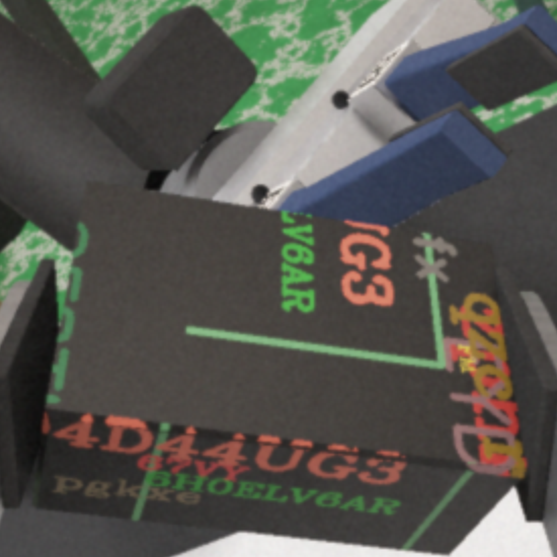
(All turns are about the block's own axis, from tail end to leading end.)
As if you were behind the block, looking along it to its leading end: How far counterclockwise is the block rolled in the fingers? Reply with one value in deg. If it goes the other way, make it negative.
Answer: -12

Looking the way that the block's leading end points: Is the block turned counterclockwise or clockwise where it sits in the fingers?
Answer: Clockwise

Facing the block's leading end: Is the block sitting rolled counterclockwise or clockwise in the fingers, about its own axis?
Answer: Counterclockwise

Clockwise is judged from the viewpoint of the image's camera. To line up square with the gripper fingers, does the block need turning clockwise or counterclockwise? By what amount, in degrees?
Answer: 12 degrees counterclockwise
